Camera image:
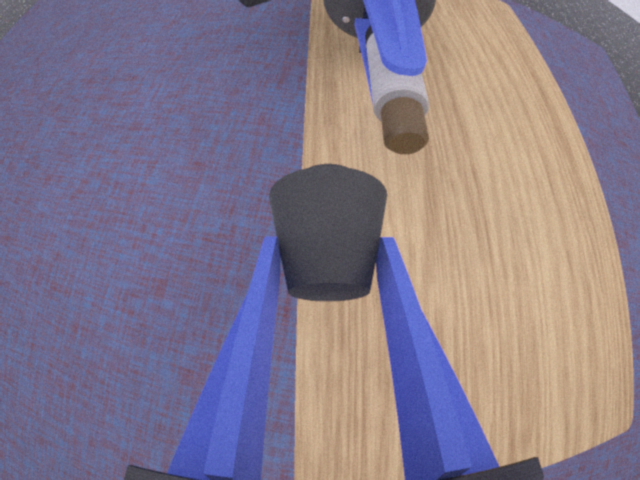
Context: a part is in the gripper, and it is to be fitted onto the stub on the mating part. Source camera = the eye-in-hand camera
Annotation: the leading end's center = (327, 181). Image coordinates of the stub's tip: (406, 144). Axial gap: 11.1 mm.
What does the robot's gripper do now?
Shift the part 33 mm right and 9 mm to the near side. Then push it straight on.
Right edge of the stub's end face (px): (424, 143)
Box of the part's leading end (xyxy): [296, 163, 359, 197]
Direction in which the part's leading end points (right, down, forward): [0.00, -0.93, 0.38]
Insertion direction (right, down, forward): [0.03, -0.93, 0.36]
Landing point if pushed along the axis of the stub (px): (328, 159)
